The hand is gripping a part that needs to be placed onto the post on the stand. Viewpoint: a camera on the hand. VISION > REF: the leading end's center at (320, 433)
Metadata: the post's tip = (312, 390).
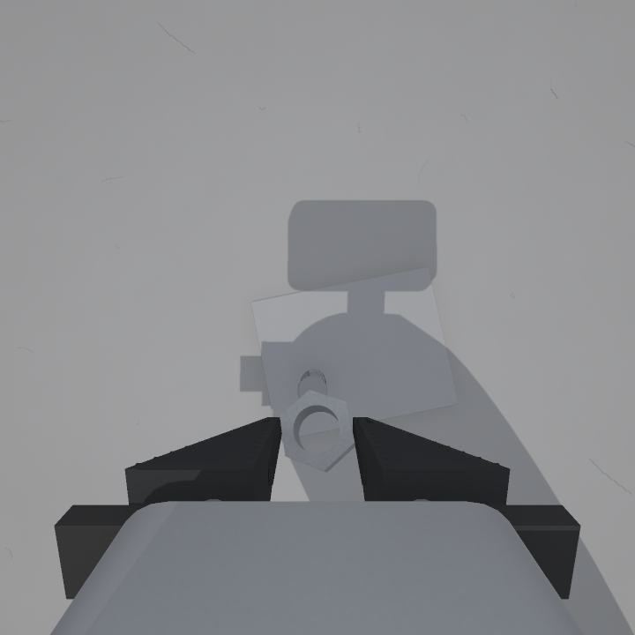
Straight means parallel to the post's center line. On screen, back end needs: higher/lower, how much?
Lower, 20°
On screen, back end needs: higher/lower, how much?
Lower, 20°
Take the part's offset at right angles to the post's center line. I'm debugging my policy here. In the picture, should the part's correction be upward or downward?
Upward
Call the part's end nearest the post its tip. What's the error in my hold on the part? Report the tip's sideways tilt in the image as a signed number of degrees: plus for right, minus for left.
7°
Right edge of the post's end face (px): (327, 390)
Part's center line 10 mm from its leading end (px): (316, 428)
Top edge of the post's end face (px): (312, 375)
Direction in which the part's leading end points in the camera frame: [0.12, 0.40, 0.91]
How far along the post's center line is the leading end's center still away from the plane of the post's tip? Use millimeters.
Can't tell exactly from nearly end-on: probably 25 to 41 mm. A side view would settle it.
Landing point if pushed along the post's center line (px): (319, 413)
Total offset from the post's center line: 9.2 mm
